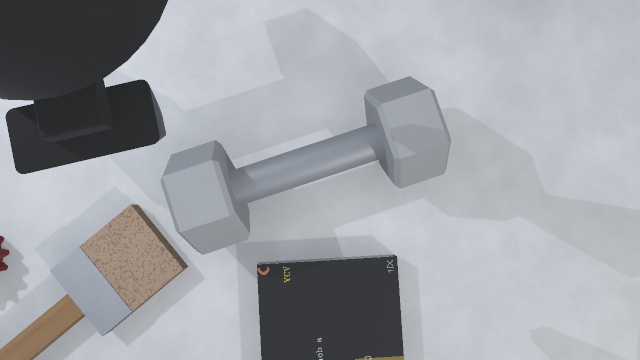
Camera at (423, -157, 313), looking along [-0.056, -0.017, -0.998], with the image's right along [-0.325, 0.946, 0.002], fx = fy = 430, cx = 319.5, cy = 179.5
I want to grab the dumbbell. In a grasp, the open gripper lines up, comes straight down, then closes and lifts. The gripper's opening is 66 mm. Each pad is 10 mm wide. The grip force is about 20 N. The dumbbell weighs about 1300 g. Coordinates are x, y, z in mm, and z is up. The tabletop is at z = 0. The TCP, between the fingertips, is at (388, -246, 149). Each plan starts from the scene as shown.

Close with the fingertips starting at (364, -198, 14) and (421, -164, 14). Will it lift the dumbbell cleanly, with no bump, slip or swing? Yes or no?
Yes

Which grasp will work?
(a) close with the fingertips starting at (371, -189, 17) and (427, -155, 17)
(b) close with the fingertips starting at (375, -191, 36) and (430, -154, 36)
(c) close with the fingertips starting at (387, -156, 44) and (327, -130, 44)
(a)
